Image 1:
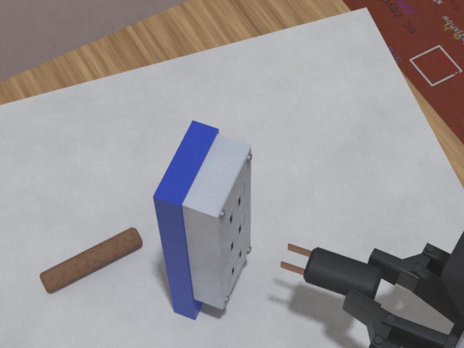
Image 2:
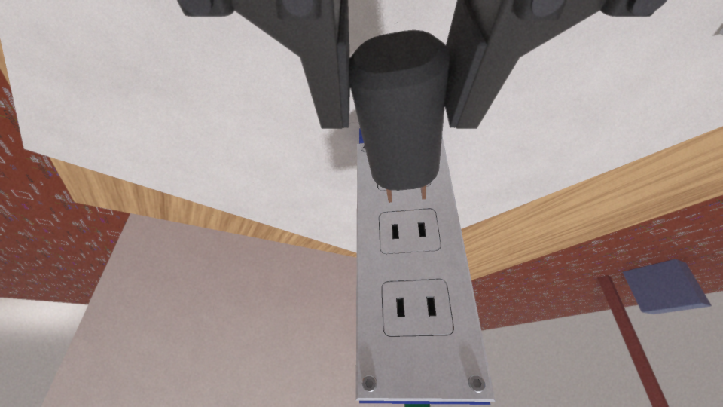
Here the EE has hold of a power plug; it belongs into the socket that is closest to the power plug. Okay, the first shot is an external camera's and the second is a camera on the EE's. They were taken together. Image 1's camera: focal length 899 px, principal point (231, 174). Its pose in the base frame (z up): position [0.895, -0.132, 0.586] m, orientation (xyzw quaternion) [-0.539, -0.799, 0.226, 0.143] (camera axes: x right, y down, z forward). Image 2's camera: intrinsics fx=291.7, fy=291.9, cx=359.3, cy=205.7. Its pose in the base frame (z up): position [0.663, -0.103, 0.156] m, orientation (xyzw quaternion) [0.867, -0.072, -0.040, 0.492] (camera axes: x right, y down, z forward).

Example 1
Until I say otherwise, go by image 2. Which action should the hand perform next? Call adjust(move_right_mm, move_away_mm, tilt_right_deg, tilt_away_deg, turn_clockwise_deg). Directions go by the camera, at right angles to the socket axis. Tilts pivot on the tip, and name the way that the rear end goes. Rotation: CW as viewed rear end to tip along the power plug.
adjust(0.0, -0.2, 1, 1, 0)
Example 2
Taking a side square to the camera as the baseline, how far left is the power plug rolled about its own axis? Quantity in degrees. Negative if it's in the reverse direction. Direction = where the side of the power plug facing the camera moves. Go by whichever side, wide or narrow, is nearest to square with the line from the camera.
-1
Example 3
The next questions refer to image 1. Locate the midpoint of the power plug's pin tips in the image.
(284, 255)
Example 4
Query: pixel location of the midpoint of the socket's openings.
(236, 237)
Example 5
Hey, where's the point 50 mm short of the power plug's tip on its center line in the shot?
(363, 282)
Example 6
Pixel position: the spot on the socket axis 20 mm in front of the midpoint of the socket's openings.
(266, 248)
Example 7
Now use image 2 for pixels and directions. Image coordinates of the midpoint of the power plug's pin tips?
(406, 194)
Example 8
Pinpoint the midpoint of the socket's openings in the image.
(408, 230)
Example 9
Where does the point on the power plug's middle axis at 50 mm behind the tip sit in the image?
(398, 86)
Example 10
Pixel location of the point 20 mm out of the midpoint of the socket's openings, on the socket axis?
(407, 209)
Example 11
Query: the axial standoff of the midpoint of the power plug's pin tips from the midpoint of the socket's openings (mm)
32 mm
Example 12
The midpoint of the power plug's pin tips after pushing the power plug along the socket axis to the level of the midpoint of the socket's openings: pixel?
(408, 230)
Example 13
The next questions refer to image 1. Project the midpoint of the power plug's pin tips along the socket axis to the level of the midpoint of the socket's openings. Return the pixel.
(236, 237)
